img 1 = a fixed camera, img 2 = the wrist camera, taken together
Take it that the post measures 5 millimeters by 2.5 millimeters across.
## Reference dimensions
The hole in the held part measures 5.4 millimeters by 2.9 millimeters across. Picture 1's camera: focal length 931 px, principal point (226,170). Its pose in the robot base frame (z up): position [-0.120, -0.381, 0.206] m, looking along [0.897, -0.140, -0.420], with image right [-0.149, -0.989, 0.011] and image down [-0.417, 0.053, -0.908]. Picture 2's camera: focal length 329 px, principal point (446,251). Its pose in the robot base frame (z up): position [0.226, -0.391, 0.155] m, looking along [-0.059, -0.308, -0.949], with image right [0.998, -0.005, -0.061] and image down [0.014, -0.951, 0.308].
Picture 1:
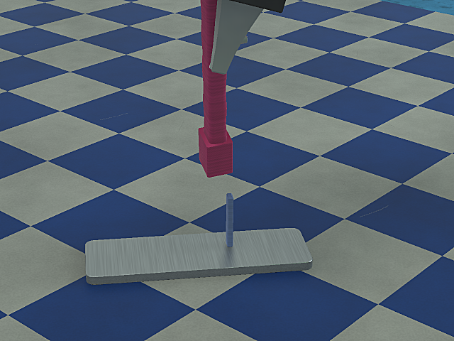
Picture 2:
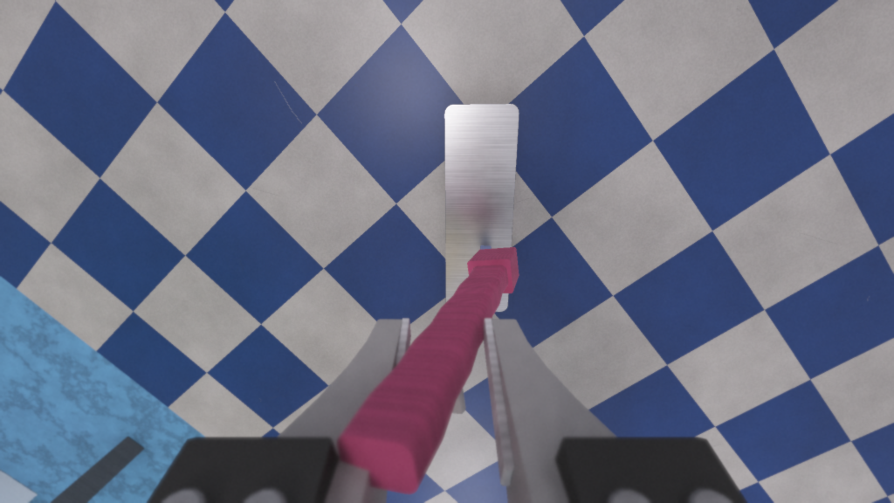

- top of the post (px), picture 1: (230,195)
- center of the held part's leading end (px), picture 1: (215,165)
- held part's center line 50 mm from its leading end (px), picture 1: (214,67)
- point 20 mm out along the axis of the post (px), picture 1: (230,152)
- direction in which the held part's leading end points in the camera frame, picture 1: [0.01, 0.77, 0.64]
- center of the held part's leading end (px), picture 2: (498,263)
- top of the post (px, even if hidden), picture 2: (488,265)
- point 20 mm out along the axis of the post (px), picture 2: (492,285)
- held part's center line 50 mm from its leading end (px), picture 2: (461,324)
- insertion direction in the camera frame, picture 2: [0.06, -0.31, 0.95]
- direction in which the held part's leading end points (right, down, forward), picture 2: [0.31, -0.24, 0.92]
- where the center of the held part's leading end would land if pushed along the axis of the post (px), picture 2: (495,252)
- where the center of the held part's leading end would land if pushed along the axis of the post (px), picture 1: (215,193)
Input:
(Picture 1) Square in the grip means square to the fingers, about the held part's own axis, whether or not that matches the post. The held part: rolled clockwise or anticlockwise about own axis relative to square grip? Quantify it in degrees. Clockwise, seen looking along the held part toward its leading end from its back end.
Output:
anticlockwise, 9°
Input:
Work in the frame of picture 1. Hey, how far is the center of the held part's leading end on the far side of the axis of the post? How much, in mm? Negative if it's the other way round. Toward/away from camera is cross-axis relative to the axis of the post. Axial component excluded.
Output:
1.7
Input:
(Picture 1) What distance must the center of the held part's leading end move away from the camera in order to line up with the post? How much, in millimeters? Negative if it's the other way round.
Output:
-1.7
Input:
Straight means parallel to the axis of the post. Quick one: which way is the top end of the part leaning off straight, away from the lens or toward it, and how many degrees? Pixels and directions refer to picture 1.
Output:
Toward the lens, 15°
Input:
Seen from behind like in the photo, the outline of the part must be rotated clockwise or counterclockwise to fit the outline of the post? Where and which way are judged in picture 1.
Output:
clockwise
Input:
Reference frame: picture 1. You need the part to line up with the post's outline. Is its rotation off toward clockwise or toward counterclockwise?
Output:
It's off toward counterclockwise.
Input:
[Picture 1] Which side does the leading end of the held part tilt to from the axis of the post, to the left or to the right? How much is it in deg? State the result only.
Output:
right, 1°
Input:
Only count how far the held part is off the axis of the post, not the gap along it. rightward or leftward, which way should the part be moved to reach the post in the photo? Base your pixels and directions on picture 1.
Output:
rightward
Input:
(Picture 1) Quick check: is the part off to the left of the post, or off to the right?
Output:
It's off to the left.
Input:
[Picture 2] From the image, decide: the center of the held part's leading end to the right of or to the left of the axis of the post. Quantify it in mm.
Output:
right, 3.9 mm
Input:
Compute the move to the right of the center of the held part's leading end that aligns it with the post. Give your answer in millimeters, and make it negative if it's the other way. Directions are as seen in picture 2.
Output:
-3.9
